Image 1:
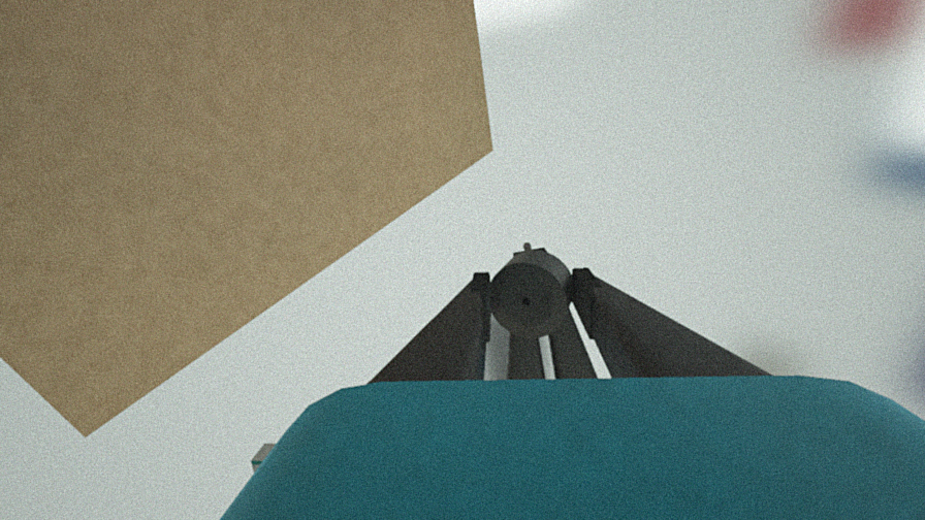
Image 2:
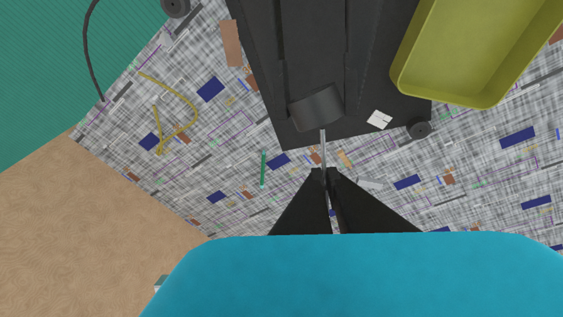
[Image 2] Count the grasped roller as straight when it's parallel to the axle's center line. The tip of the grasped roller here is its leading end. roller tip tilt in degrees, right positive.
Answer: 19
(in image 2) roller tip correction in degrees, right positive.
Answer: -19
